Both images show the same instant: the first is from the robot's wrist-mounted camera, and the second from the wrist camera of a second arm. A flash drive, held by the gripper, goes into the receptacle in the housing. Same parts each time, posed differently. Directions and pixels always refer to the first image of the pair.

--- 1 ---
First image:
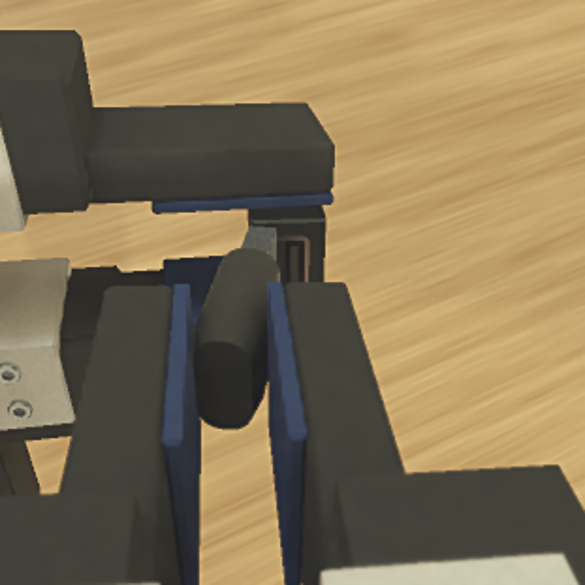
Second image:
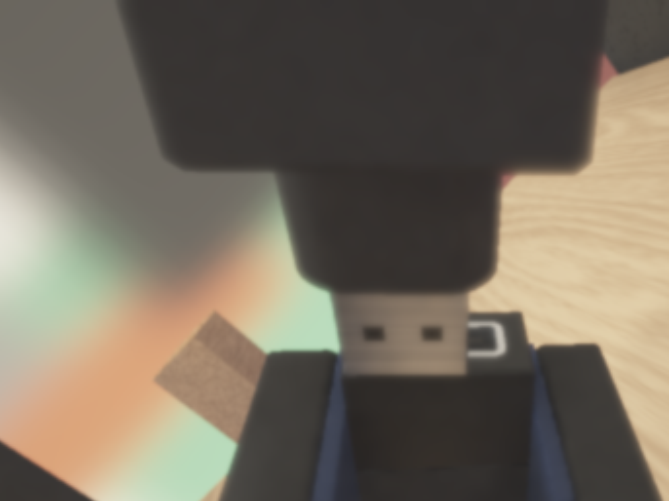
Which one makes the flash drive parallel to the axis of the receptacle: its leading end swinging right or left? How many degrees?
Left, 12°
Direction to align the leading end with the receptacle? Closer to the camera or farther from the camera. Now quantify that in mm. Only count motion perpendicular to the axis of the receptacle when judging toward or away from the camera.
Farther, 3.7 mm
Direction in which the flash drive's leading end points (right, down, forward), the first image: [0.08, -0.64, 0.76]

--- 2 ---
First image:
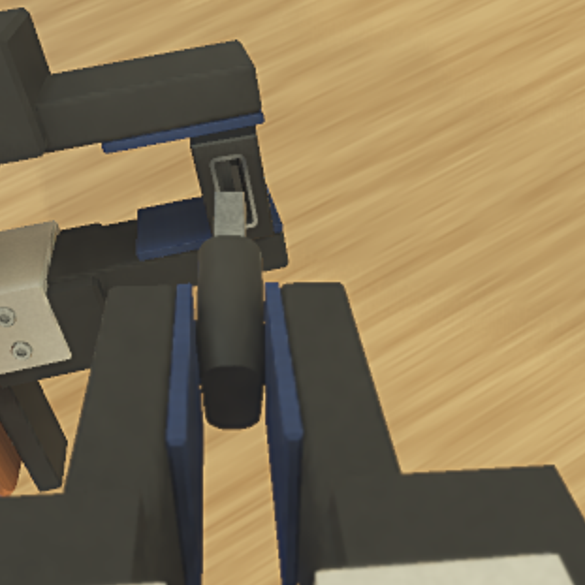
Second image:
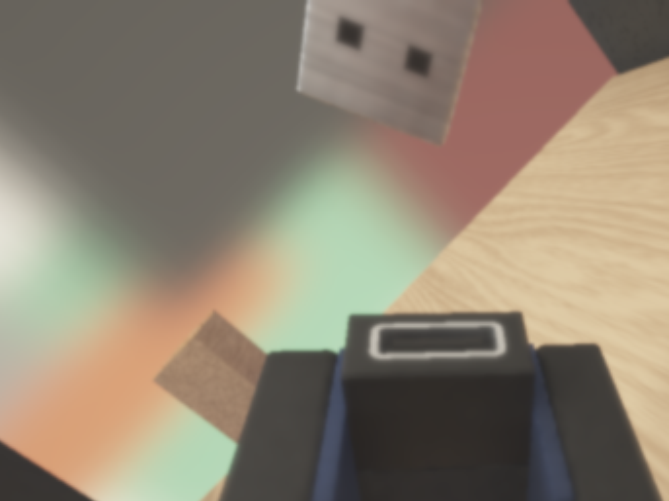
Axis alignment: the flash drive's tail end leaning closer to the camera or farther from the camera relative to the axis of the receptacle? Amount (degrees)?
Farther, 17°
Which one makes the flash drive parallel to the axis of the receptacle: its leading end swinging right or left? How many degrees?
Left, 2°
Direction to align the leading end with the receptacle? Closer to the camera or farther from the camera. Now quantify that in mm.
Farther, 4.1 mm
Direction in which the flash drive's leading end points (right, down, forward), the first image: [-0.08, -0.82, 0.56]

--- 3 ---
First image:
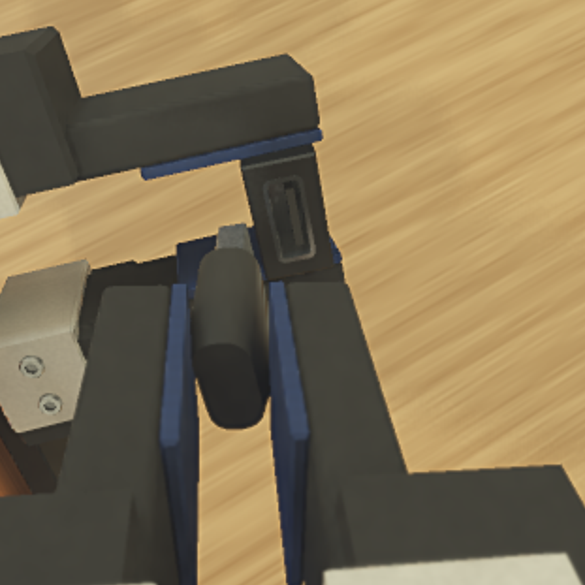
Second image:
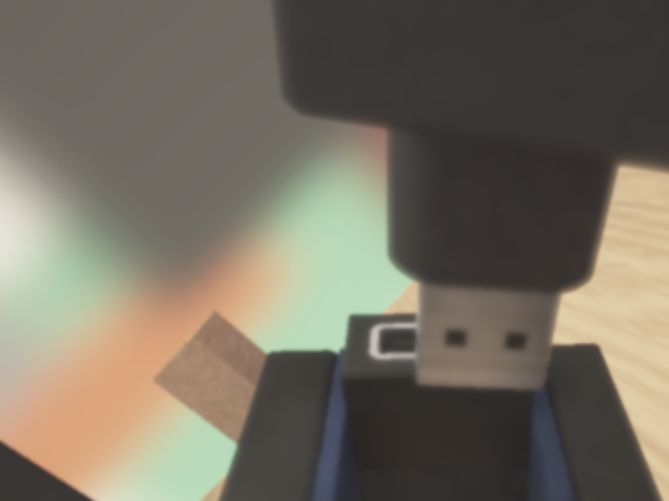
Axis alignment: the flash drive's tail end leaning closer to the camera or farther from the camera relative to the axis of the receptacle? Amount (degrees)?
Farther, 5°
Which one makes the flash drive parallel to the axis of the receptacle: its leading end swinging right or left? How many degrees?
Left, 4°
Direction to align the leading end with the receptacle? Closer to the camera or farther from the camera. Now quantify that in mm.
Closer, 4.5 mm
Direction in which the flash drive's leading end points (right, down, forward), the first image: [-0.05, -0.65, 0.75]

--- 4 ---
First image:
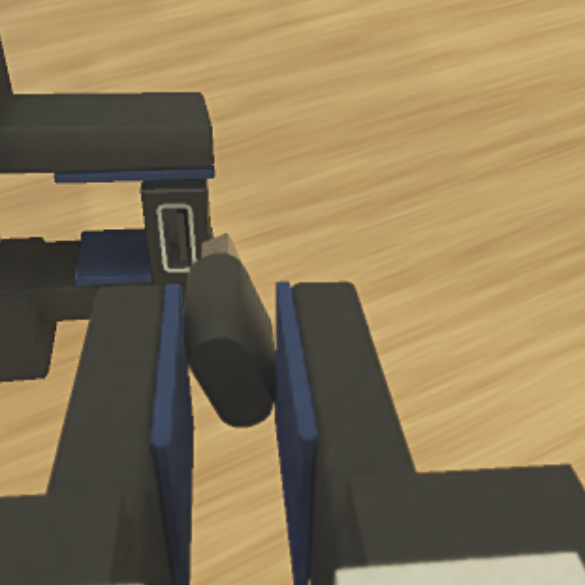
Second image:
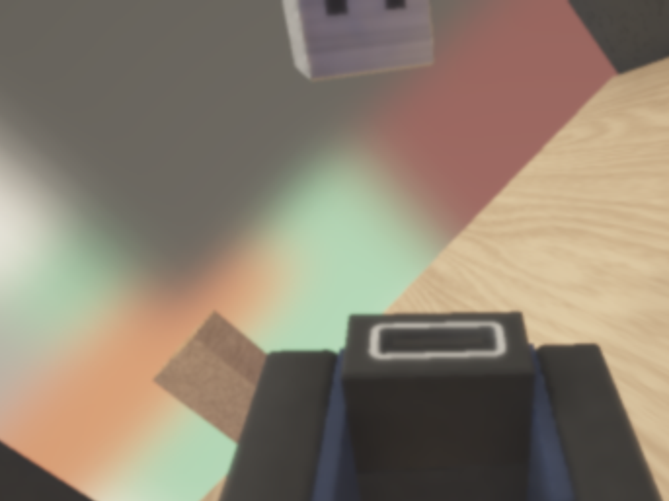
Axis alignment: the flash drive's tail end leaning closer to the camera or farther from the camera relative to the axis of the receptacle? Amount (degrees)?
Closer, 2°
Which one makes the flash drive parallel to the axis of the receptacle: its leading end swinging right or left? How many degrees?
Left, 1°
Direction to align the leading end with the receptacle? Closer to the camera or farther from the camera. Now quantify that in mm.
Farther, 6.2 mm
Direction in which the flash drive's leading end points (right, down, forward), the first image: [-0.11, -0.59, 0.80]
